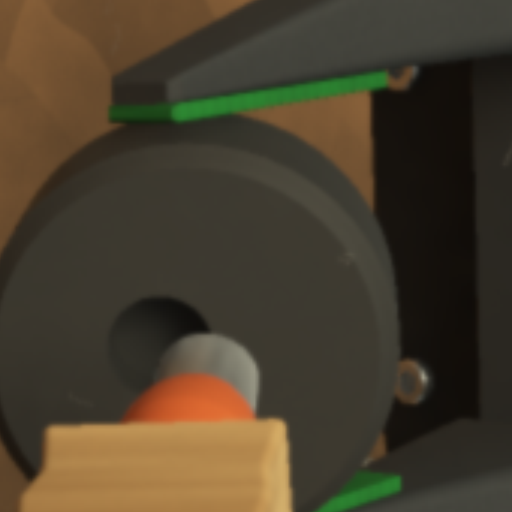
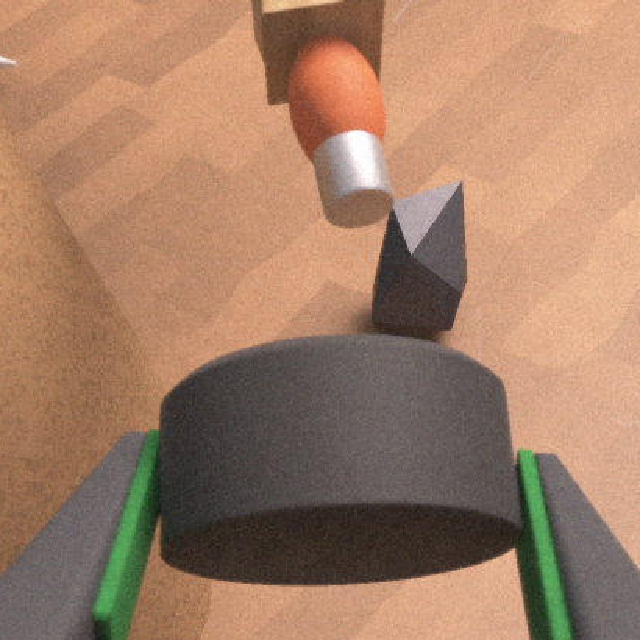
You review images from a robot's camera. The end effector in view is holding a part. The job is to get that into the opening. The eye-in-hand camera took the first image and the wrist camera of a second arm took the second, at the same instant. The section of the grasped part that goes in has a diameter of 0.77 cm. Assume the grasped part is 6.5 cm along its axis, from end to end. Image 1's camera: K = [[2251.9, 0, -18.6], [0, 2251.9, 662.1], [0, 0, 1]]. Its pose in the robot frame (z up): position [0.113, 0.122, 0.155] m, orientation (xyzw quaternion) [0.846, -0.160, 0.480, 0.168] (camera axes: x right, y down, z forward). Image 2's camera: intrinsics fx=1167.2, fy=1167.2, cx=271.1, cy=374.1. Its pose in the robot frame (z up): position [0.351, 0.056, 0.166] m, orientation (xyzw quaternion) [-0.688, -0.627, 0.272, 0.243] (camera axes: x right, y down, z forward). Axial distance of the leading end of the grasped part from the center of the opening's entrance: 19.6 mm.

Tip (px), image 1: [207, 380]
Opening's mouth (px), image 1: [160, 348]
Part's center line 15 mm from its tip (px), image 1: [182, 472]
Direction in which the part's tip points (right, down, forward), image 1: [0.19, -0.52, 0.83]
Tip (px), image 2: [360, 209]
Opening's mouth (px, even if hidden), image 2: [342, 401]
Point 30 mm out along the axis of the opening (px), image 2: [327, 152]
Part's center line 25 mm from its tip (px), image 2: [317, 28]
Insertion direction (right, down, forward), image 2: [0.04, 0.93, -0.37]
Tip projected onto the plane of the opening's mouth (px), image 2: [372, 382]
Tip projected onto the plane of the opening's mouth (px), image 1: [220, 309]
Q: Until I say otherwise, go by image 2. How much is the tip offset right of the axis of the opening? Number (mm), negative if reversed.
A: 3
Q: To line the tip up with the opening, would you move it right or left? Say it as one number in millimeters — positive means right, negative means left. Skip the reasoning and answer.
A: -3
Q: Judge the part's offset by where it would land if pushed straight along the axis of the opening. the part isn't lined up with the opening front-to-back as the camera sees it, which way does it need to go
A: back, away from the camera
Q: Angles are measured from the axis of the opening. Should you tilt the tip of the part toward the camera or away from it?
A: away
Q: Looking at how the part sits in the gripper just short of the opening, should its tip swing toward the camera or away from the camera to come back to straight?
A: Its tip should swing 3° away from the camera.
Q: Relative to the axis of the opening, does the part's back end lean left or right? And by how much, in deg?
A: Left, 8°
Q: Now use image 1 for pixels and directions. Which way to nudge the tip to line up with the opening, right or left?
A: Left
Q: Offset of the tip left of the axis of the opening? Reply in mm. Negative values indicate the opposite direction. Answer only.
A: -4
